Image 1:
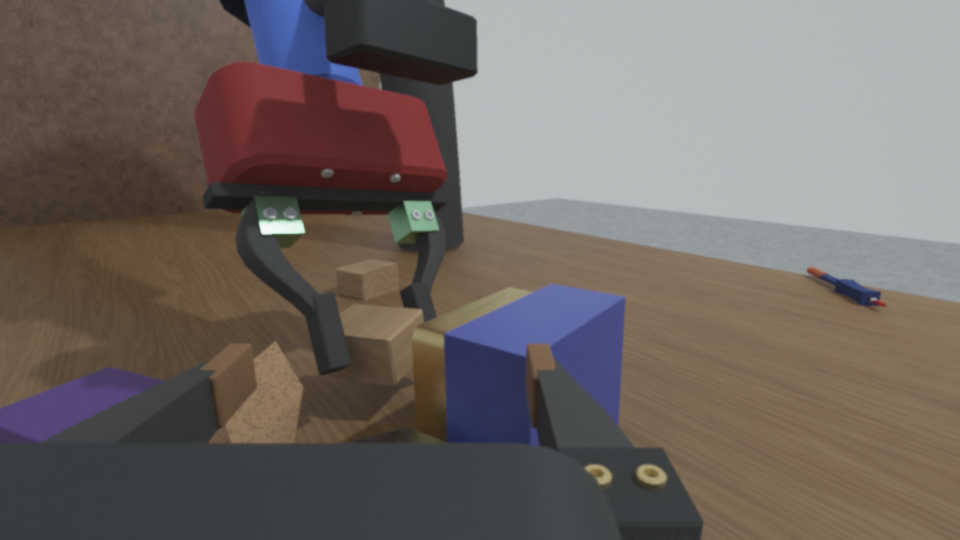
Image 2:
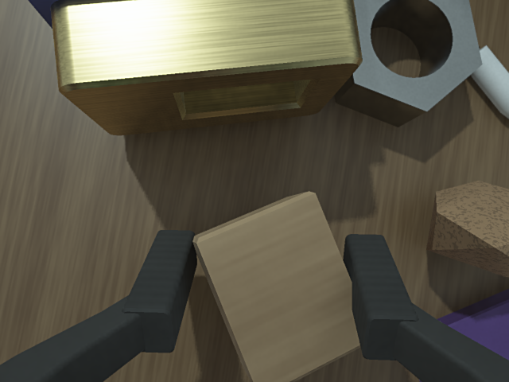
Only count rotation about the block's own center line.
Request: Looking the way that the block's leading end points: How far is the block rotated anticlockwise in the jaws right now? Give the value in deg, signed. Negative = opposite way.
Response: -15
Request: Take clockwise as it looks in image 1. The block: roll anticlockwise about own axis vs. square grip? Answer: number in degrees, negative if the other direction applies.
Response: 15
